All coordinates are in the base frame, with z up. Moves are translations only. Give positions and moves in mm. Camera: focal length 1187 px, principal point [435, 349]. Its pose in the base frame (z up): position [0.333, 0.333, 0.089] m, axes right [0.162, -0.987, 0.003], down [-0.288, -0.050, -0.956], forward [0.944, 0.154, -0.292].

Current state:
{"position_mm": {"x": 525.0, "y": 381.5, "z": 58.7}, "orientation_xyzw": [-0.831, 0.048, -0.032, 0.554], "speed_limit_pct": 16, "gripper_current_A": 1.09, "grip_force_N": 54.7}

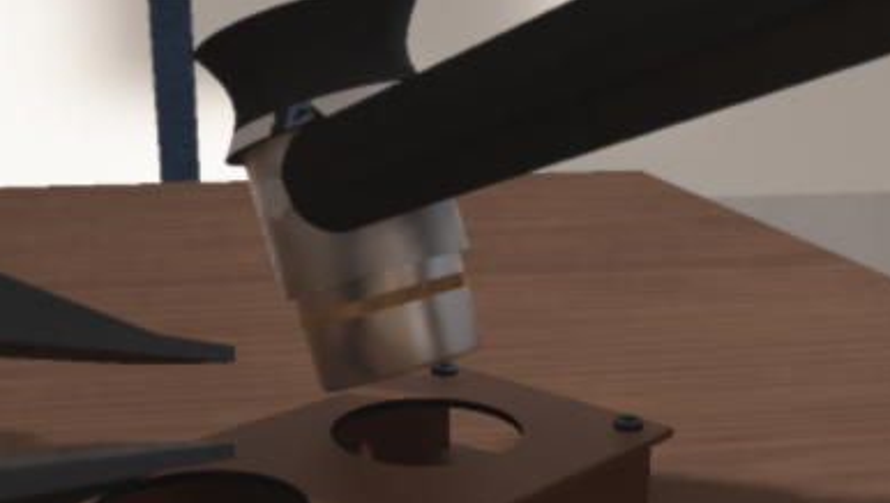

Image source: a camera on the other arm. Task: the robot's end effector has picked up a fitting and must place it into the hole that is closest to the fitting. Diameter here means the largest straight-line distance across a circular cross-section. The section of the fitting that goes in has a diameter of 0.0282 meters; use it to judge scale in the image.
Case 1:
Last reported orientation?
[-0.831, 0.048, -0.032, 0.554]

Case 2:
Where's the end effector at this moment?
{"x": 525.0, "y": 381.5, "z": 58.7}
